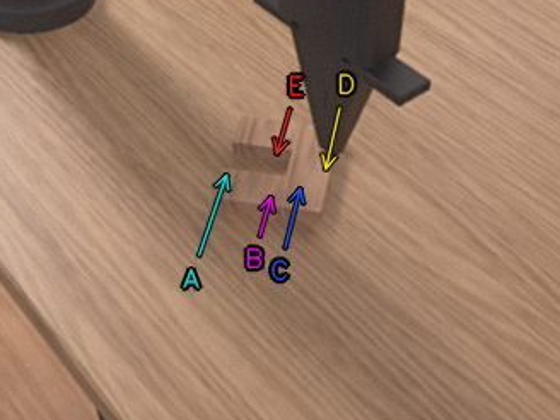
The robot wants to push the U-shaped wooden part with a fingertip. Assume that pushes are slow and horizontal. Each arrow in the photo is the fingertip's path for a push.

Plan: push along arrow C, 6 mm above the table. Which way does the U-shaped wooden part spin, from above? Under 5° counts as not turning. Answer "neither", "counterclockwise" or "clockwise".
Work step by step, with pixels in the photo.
The push goes from (285, 247) to (300, 188).
In the photo, it goes mostly up.
The center of mass is at (283, 168).
The push's line passes right of the center of mass.
Pushing up, right of the center of mass, turns it counterclockwise.
Answer: counterclockwise
